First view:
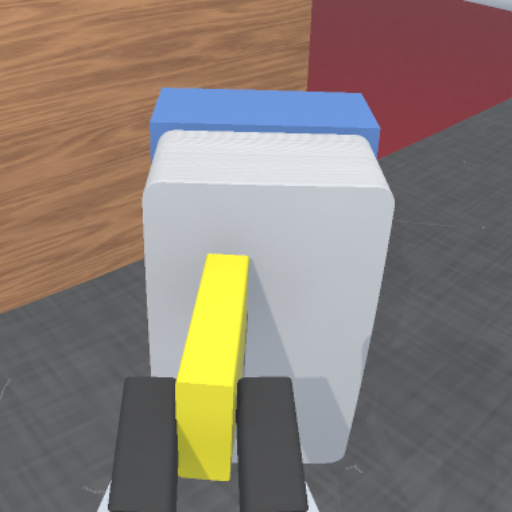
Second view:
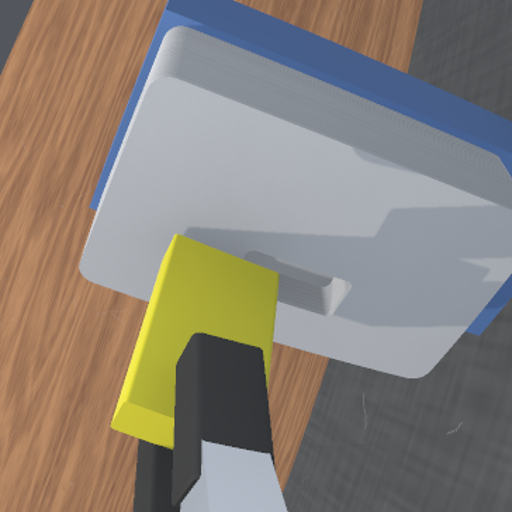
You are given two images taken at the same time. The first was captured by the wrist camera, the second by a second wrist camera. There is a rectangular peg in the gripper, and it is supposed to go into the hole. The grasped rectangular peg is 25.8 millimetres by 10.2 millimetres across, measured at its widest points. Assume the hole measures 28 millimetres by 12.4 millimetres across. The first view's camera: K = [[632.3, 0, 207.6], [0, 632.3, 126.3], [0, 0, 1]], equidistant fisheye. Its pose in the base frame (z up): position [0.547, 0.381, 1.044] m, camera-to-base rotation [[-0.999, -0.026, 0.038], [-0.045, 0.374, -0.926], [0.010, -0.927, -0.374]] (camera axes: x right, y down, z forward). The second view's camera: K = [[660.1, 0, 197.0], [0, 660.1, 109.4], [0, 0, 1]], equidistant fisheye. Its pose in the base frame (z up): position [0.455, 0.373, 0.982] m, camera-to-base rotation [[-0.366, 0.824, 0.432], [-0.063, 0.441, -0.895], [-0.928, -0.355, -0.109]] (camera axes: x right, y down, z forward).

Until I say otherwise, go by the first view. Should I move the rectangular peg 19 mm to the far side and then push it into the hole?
No. Tilt the rectangular peg's back end 4° right and 4° to the far side, pivoting on its tip. Then make that move, and guide it straight in.
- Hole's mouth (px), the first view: (222, 346)
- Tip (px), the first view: (226, 300)
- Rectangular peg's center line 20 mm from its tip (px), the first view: (218, 349)
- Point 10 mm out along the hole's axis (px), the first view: (221, 372)
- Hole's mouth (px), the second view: (291, 284)
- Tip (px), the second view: (220, 268)
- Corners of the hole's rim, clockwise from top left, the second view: (248, 248), (354, 283), (330, 317), (227, 285)
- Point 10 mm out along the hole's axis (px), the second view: (293, 313)
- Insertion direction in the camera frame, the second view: [0.06, -0.44, 0.90]
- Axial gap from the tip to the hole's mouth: 3 mm
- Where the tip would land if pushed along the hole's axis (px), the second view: (220, 259)
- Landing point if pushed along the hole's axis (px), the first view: (227, 291)
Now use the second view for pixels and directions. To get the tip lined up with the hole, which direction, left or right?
Right
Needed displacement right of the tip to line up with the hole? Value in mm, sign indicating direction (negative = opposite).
17
